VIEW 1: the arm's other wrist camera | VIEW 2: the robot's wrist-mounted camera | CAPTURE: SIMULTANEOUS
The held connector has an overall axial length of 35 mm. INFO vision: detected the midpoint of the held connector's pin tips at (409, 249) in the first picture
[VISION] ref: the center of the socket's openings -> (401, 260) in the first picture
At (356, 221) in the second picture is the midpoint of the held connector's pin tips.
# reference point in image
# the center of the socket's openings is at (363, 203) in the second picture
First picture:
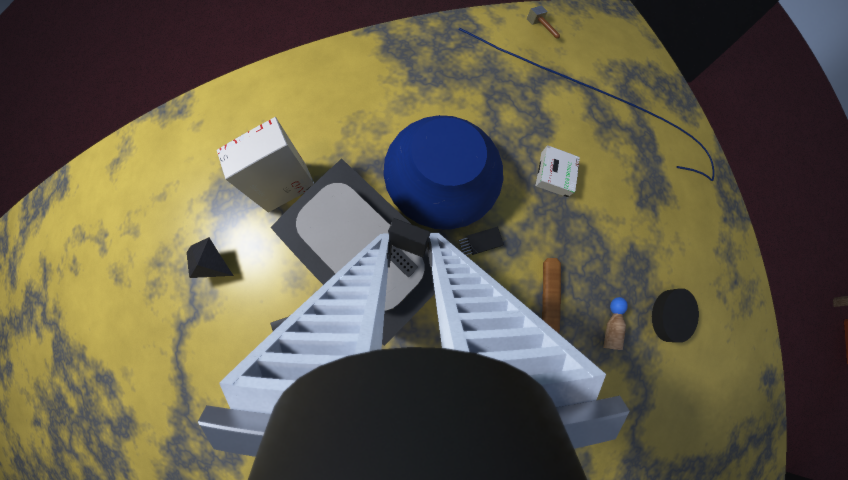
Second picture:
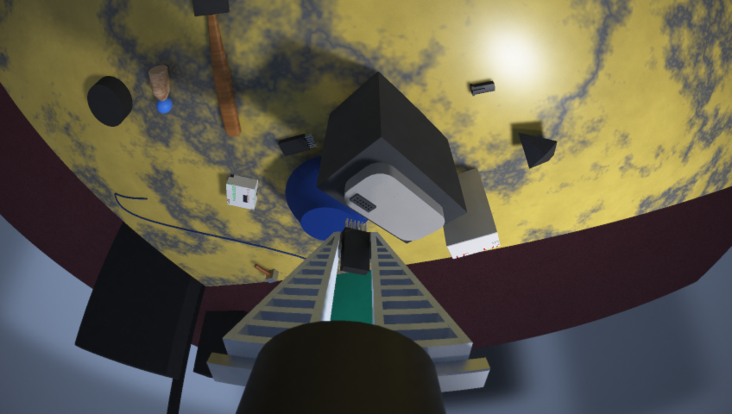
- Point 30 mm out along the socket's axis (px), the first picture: (400, 251)
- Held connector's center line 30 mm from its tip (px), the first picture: (409, 234)
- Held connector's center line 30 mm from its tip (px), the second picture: (355, 263)
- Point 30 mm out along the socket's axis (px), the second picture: (362, 242)
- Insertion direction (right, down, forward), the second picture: [0.01, -0.77, 0.64]
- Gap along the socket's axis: 11.8 mm
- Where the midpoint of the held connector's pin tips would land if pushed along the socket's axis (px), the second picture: (356, 207)
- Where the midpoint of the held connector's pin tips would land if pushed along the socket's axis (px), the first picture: (409, 252)

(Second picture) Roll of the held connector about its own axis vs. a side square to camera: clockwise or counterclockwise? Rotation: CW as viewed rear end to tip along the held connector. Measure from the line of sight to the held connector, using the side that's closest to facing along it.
Clockwise

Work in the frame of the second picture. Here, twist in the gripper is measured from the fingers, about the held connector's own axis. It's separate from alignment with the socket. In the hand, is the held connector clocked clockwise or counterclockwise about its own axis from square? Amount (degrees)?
Clockwise, 22.6°

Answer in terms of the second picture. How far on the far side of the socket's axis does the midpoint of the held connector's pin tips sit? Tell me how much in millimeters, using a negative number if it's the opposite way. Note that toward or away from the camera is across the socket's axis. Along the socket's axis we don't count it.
4.1

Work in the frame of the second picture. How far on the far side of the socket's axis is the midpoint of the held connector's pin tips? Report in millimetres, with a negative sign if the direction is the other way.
4.1

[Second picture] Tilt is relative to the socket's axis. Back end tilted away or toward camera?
away

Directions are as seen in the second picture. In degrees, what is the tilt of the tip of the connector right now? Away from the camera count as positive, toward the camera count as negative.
-1.9°

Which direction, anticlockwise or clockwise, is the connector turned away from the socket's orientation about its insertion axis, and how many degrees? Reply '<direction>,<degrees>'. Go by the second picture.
anticlockwise,22.4

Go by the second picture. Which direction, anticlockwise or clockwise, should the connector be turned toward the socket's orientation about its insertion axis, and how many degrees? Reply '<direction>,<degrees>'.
clockwise,22.4

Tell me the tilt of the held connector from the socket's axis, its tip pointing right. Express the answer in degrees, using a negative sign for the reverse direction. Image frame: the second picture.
-0.8

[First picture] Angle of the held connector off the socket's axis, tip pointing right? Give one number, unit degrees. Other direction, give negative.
0.8
